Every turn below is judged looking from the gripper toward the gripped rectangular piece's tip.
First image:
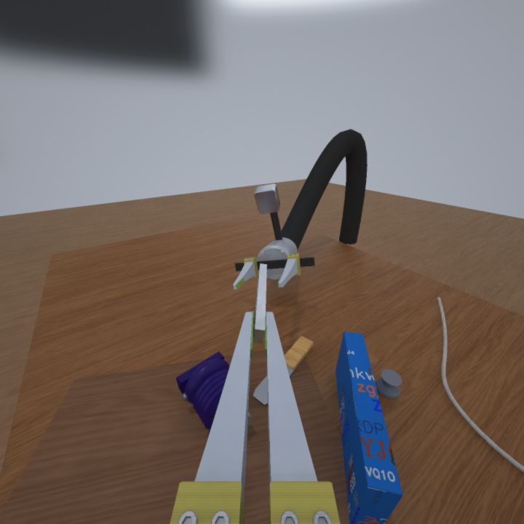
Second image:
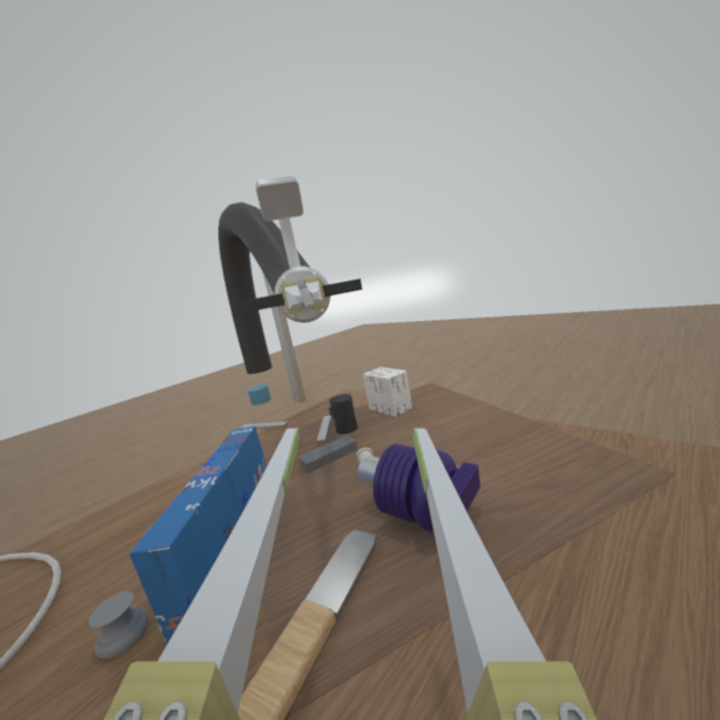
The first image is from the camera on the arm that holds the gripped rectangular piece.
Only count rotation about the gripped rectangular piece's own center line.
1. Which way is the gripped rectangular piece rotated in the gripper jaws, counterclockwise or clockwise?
clockwise
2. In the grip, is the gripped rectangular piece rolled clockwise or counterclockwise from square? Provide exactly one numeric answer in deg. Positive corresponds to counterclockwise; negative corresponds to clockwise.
-9
